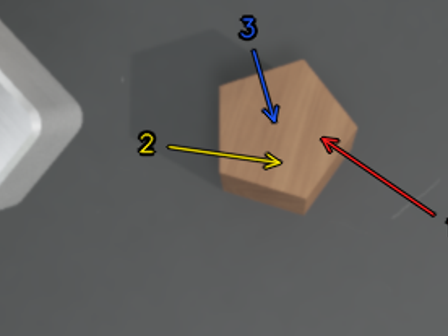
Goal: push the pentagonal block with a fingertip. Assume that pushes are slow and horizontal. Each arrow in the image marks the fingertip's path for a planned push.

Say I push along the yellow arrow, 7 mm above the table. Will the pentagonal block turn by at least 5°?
Yes.
